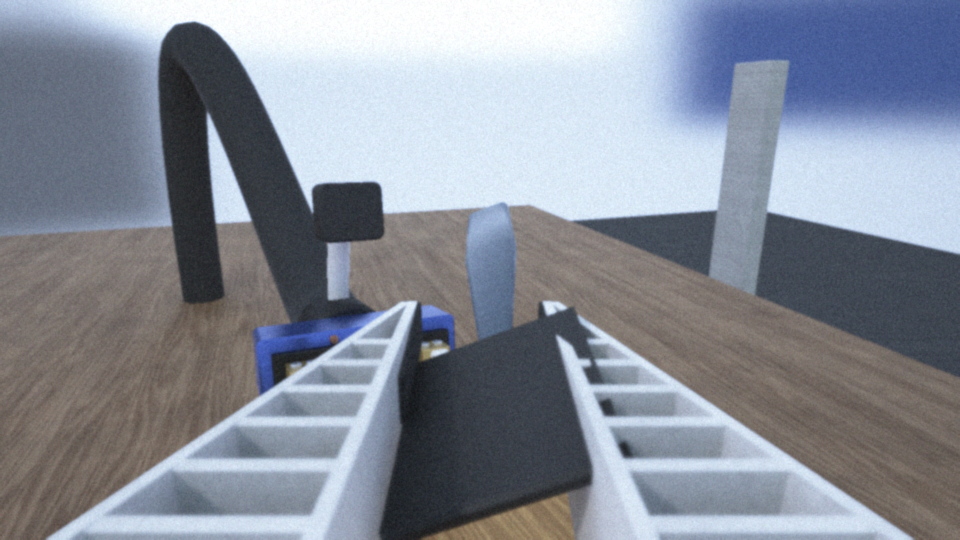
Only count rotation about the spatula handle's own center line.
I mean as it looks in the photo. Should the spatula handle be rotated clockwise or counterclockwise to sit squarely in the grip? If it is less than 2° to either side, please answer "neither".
clockwise
